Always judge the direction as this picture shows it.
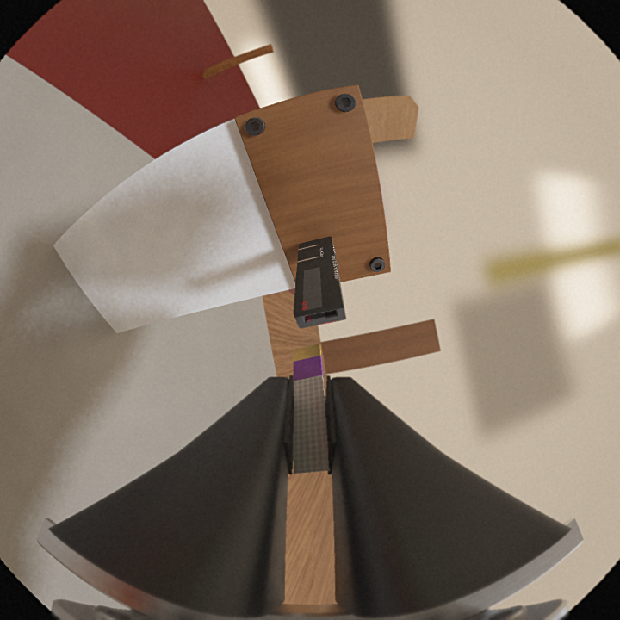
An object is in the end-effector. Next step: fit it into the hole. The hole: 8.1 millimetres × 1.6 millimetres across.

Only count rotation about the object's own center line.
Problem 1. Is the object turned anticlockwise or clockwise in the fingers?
Anticlockwise

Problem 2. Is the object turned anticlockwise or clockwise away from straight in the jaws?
Anticlockwise

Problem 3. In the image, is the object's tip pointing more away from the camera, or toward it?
Away
